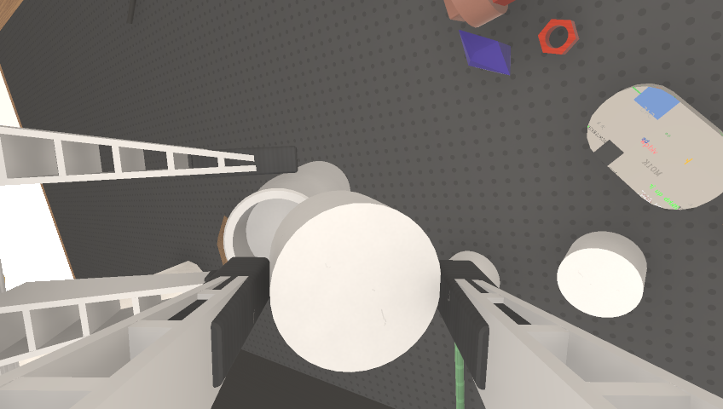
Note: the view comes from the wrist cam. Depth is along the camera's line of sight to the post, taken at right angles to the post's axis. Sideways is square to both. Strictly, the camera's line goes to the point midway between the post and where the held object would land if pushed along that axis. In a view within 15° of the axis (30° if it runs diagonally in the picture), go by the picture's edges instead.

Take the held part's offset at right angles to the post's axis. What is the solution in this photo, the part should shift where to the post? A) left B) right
A
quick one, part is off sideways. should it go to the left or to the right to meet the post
to the left
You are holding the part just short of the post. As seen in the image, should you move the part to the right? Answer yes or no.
No
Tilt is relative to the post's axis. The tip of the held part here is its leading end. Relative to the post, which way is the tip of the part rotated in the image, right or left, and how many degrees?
Left, 11 degrees
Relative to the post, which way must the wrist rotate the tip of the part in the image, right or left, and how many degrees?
Right, 11 degrees
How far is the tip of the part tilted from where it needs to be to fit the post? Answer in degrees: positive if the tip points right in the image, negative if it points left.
-11°
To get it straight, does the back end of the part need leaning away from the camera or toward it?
Away from the camera
